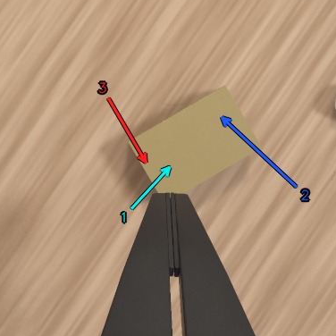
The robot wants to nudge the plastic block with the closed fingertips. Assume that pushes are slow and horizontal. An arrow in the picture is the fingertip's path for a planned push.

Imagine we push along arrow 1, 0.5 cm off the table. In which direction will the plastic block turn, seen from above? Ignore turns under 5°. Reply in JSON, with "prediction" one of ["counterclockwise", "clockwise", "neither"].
{"prediction": "neither"}
